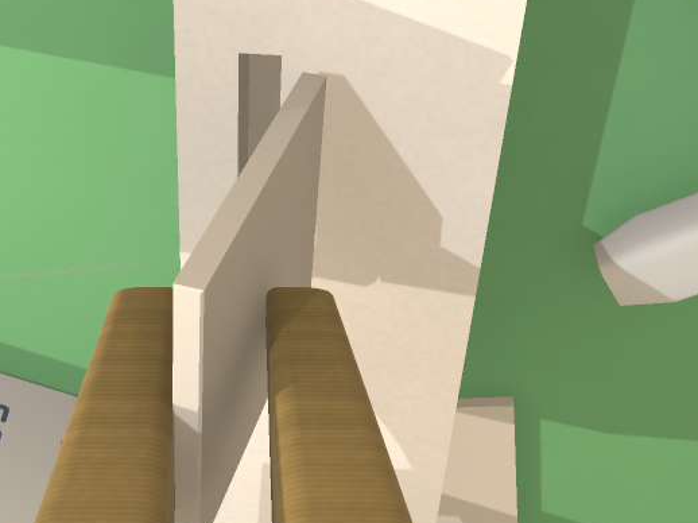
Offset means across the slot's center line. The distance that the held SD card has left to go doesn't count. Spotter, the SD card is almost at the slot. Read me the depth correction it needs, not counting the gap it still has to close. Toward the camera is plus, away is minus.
-1.0 mm

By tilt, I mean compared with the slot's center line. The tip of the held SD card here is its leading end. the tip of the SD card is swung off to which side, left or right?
right

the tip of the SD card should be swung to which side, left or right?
left

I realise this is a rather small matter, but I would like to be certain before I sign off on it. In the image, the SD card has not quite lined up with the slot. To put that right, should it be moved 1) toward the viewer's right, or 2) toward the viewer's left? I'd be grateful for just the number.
2

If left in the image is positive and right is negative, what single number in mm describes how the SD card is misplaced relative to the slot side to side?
-4.7 mm

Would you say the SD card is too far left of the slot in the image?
No

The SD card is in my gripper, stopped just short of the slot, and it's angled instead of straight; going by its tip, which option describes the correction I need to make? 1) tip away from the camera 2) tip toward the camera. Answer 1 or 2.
2

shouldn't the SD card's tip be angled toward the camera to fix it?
yes
